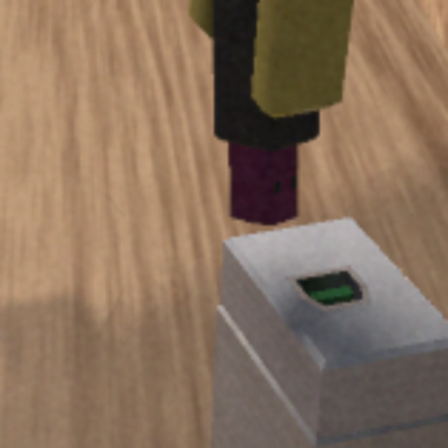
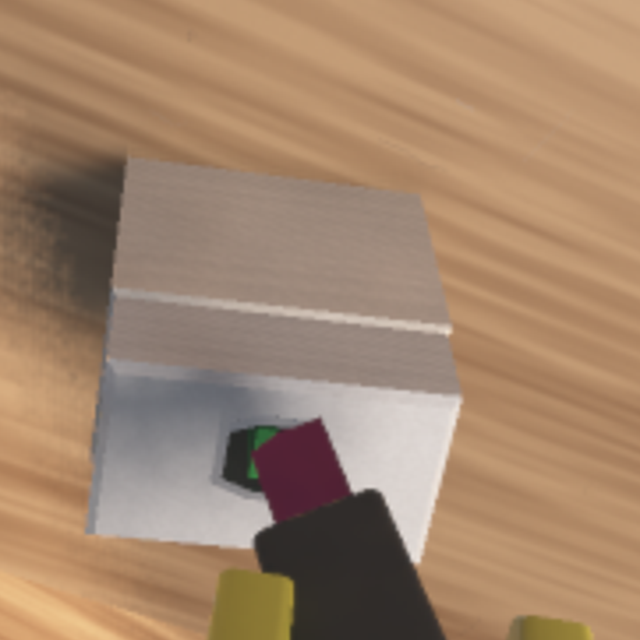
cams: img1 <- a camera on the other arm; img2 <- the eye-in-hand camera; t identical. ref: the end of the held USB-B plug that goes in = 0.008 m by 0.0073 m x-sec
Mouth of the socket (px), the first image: (332, 289)
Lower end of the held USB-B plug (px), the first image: (266, 216)
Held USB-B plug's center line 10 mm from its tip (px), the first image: (266, 151)
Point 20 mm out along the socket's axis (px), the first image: (341, 175)
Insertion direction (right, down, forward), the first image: [0.06, 0.89, 0.46]
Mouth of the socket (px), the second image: (263, 458)
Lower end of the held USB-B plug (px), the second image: (293, 458)
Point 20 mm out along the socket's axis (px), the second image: (268, 587)
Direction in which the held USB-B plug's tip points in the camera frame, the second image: [-0.29, -0.53, 0.80]
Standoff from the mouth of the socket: 14 mm
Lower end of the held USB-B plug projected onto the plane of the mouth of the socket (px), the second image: (288, 373)
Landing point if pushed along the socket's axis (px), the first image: (262, 297)
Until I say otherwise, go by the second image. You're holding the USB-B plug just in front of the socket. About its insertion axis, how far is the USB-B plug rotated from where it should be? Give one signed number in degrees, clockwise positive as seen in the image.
-25°
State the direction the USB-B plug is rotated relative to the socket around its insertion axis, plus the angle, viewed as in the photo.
counterclockwise, 25°
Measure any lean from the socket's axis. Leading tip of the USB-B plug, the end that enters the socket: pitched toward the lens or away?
Toward the lens
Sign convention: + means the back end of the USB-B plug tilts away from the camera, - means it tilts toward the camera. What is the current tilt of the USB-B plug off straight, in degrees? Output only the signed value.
+5
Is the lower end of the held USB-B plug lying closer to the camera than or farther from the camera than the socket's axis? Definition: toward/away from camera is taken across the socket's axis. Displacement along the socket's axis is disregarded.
Closer
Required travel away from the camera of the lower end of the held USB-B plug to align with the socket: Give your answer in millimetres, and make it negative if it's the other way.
11
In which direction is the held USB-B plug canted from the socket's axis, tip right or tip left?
Left
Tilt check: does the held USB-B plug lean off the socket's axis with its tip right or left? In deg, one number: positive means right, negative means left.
-12
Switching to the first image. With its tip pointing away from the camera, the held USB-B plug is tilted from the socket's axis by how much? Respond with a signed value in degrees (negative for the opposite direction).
-12
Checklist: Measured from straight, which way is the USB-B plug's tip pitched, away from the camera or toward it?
The tip is pitched 12° toward the camera.
